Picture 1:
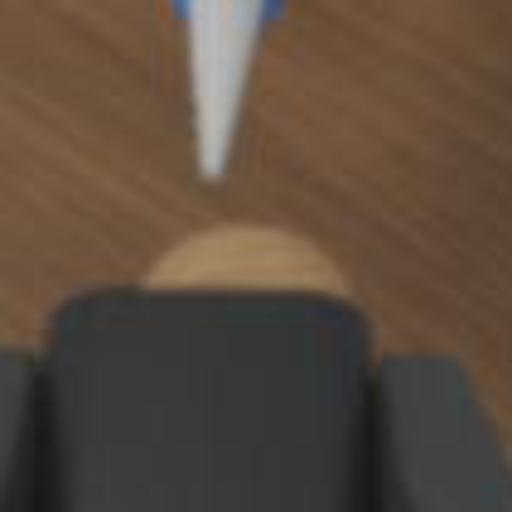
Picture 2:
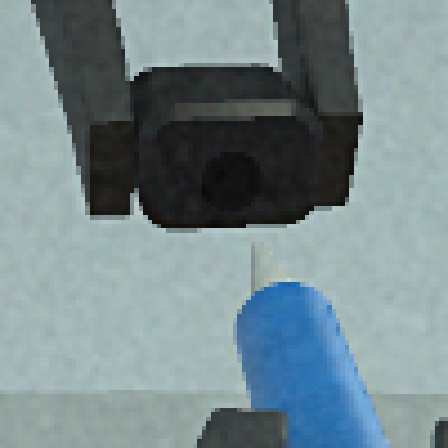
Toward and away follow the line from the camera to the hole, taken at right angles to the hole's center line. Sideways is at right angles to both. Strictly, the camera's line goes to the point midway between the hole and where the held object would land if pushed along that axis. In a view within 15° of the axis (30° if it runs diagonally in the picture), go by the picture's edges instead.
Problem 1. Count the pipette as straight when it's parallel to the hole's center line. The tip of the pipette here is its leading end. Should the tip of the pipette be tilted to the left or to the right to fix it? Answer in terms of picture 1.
The tip should be tilted to the right.
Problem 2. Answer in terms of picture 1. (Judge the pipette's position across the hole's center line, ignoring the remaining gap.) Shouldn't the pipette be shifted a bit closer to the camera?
Yes
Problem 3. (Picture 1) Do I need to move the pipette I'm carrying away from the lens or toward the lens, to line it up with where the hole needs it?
I need to move it toward the lens.
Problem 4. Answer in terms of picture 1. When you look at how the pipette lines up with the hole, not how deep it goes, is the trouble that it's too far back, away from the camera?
Yes
